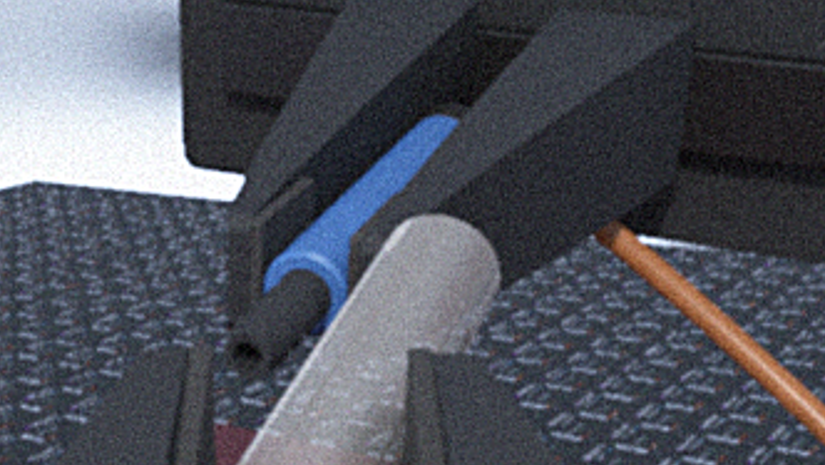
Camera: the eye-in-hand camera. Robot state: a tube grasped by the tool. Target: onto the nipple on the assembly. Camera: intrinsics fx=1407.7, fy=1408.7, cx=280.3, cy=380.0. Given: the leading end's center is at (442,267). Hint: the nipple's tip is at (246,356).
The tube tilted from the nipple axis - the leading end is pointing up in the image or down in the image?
Up
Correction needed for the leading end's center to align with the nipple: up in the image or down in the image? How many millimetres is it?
Down, 17.8 mm
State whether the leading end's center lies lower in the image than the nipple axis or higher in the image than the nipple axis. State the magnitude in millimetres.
Higher, 17.8 mm
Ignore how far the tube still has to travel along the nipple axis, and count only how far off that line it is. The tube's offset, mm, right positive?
24.4 mm
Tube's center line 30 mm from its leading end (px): (339,442)
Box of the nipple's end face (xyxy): [224, 333, 269, 379]
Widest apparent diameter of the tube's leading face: 120 px
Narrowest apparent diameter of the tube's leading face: 101 px
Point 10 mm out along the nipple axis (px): (211,394)
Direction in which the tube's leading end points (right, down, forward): [0.37, -0.54, 0.76]
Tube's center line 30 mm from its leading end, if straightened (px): (341,399)
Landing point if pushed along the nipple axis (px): (463,239)
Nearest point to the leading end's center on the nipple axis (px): (218,386)
